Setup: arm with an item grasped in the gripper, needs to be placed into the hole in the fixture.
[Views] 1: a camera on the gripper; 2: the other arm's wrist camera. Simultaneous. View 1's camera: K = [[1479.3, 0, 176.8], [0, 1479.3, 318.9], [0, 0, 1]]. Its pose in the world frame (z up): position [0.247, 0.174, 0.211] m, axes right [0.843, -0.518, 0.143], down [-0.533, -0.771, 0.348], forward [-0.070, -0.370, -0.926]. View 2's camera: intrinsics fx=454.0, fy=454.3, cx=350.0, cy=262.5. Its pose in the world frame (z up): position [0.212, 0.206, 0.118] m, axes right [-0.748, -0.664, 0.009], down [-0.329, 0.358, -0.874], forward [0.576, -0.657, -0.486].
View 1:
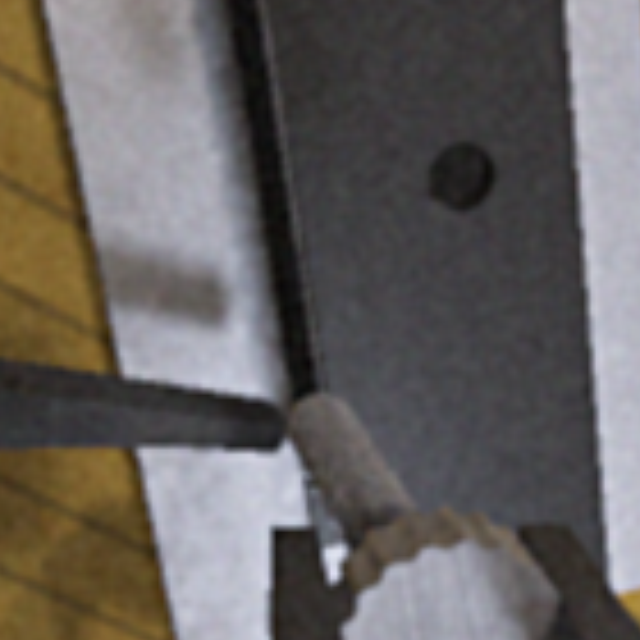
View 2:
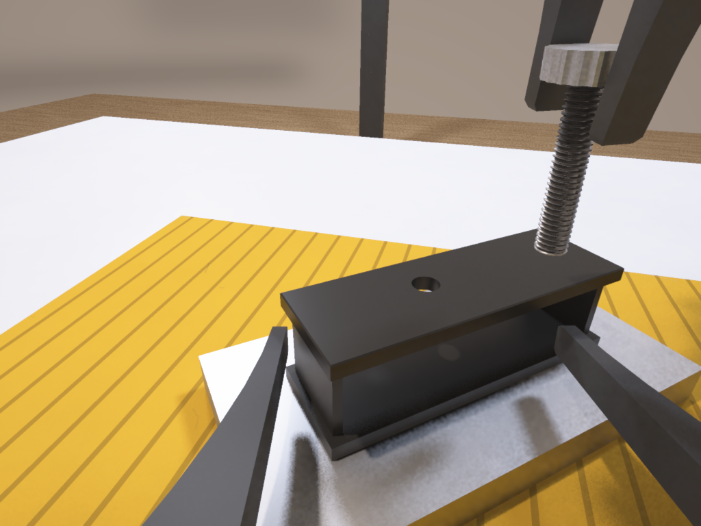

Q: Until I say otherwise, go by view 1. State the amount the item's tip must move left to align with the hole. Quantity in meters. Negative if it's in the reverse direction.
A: -0.0210
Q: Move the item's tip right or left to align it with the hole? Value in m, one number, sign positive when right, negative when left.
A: 0.0210
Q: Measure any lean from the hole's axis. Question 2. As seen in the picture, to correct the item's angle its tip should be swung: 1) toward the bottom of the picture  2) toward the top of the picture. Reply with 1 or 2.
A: 2
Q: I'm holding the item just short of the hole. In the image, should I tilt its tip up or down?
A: Up
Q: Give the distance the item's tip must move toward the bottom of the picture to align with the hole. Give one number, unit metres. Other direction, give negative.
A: -0.0226
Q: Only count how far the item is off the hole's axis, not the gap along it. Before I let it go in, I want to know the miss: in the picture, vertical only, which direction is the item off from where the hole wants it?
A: Down
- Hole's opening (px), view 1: (461, 177)
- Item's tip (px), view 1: (319, 426)
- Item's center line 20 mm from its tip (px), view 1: (367, 505)
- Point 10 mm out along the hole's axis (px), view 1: (489, 200)
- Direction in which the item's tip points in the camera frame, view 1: [-0.14, -0.32, 0.94]
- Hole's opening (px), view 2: (425, 283)
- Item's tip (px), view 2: (550, 249)
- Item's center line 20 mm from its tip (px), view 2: (567, 172)
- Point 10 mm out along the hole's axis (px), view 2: (429, 254)
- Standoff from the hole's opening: 0.0189 m
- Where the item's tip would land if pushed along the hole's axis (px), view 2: (534, 310)
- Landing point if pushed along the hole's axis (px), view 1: (283, 362)
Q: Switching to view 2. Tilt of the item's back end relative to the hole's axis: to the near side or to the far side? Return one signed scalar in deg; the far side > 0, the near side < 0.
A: -1
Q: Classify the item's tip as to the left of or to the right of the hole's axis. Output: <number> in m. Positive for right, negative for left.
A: 0.0306
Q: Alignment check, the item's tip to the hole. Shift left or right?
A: Left
